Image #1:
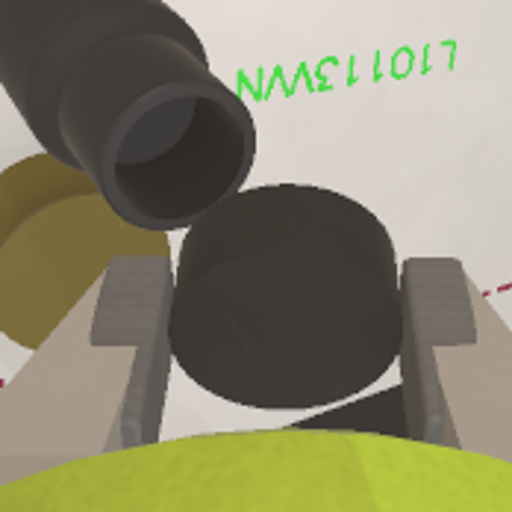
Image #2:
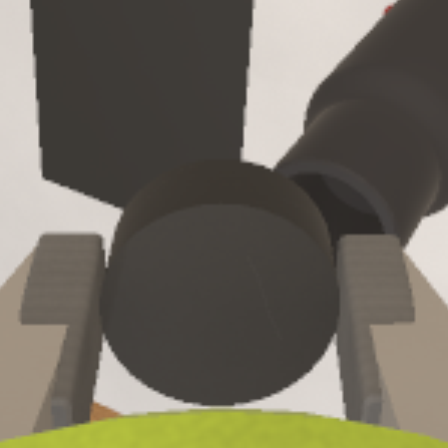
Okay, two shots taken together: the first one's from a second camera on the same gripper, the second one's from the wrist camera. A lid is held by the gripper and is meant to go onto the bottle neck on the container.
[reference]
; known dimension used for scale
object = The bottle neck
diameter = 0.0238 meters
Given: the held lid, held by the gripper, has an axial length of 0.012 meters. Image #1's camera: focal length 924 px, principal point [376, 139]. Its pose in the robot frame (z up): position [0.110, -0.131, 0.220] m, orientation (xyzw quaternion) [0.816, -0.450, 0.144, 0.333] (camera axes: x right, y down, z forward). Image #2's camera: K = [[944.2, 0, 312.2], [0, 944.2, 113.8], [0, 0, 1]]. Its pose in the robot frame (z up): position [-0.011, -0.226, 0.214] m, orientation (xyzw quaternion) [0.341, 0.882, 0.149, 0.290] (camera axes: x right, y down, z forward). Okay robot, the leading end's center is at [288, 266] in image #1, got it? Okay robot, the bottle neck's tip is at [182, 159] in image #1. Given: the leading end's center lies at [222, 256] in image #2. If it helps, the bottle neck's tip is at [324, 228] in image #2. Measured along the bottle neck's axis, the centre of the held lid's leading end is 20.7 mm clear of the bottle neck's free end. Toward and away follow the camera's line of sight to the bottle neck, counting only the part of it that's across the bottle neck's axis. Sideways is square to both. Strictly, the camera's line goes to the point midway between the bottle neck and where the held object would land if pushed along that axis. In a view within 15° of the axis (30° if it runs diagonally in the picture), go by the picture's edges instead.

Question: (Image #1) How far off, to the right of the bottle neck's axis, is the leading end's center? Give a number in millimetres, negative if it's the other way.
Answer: 1.1
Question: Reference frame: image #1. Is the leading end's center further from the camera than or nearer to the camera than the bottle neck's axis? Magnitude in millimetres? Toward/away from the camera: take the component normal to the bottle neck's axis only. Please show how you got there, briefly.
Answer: Image #1: leading end at [288, 266], bottle neck at [182, 159]
Image #2: leading end at [222, 256], bottle neck at [324, 228]
Let g be the gap along the axis, d the offset away from image #1's camera, and s the offset to the right in image #1
s ≈ 1.1 mm
In image #1 it looks 19.8 mm out along the axis: 0.57 g + 0.82 d - 0.01 s = 19.8
In image #2 it looks 10.9 mm out along the axis: 0.68 g - 0.4 d + 0.61 s = 10.9
Solving: g = 20.8 mm, d = 9.7 mm
Final answer: further, 9.7 mm
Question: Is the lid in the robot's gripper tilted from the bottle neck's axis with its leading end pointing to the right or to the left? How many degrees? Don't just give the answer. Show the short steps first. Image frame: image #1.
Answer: Leading end at [288, 266]
10 mm back along its center line: [287, 323]
If it were straight, that would be at [325, 307]
The difference has a component of 39.0 px to the left
At about 8.16 px/mm, that's 39.0 / 8.16 = 4.8 mm
Its tail end leans asin(4.8 / 10) = 29° that way, so its leading end points to the right
Final answer: right, 29 degrees
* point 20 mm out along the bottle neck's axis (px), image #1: [242, 227]
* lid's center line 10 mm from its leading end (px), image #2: [221, 299]
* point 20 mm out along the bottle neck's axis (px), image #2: [265, 310]
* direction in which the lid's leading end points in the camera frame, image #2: [-0.08, -0.39, 0.92]
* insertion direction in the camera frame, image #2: [0.41, -0.46, 0.79]
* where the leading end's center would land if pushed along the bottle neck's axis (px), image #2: [289, 175]
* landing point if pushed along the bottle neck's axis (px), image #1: [224, 194]
